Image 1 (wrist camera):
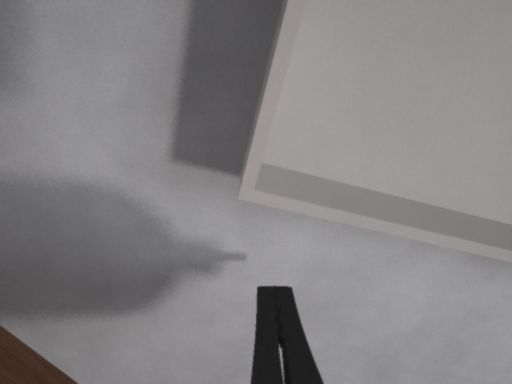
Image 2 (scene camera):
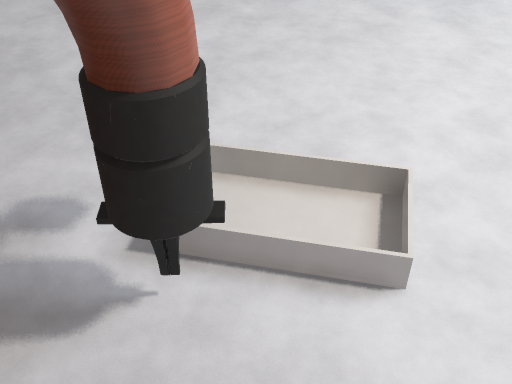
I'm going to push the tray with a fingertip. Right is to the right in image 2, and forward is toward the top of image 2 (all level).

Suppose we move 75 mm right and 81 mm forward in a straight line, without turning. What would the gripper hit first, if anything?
The tray
